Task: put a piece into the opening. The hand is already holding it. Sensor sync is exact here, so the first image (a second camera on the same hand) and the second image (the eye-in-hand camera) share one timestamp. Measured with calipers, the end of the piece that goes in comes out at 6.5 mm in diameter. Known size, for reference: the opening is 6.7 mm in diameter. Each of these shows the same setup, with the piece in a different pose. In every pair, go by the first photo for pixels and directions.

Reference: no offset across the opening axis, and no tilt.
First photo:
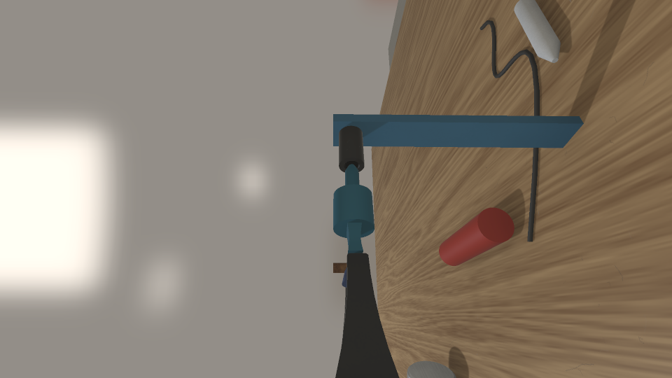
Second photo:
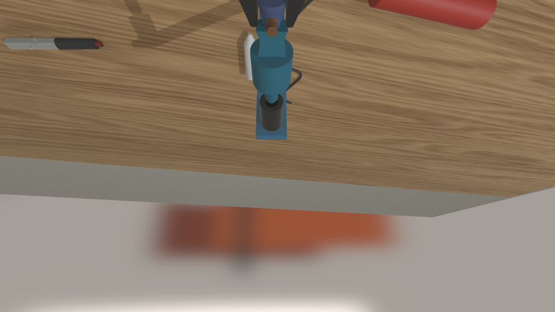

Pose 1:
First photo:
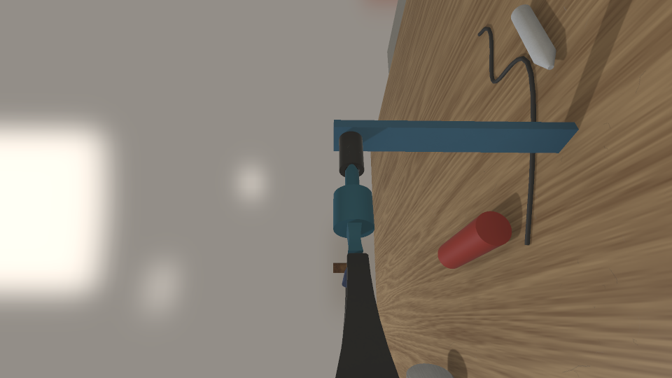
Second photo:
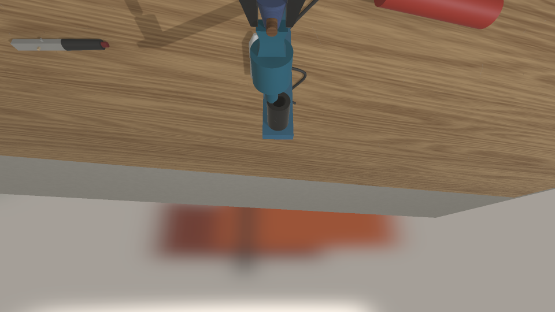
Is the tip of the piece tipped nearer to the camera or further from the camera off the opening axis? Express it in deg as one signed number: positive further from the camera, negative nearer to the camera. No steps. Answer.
0
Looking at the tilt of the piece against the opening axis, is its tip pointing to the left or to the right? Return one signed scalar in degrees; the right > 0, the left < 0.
0
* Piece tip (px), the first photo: (351, 166)
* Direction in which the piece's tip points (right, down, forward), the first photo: [0.00, -0.82, 0.57]

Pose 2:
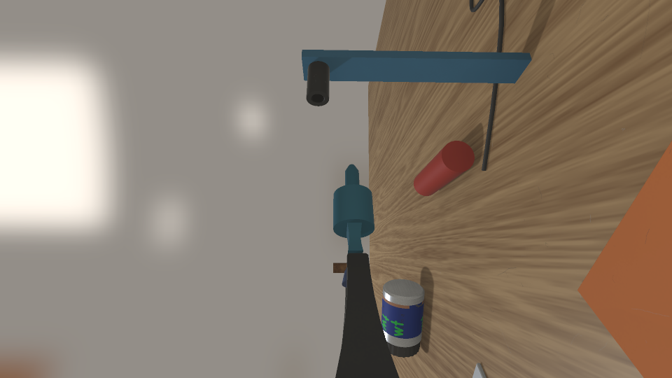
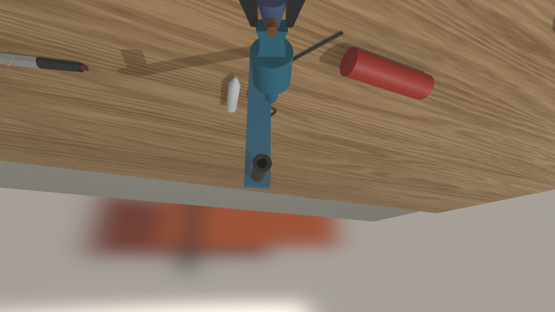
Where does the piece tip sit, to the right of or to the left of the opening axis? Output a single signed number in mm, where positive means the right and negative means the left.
+17
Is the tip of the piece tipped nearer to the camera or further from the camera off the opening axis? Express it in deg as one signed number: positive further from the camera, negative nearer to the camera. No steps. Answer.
+10
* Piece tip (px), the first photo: (351, 166)
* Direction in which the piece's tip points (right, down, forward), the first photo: [0.00, -0.82, 0.57]

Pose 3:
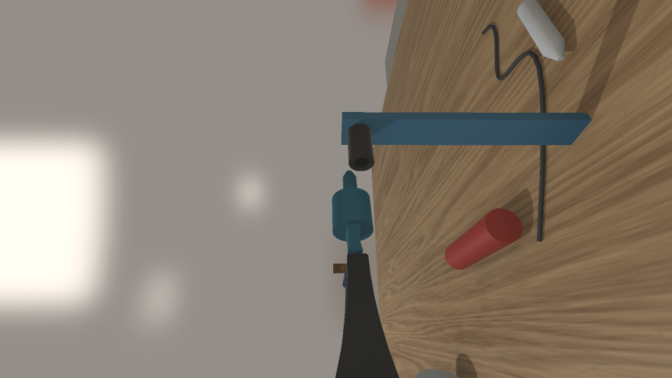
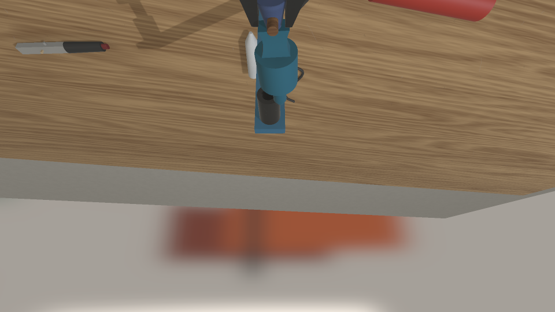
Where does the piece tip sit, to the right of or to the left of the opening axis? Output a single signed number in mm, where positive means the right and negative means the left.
-6
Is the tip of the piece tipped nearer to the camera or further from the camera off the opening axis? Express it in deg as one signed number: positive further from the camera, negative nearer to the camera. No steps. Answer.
+3
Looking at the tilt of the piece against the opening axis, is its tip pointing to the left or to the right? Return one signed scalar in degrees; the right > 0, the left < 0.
-1
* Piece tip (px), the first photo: (349, 172)
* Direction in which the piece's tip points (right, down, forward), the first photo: [-0.02, -0.77, 0.63]
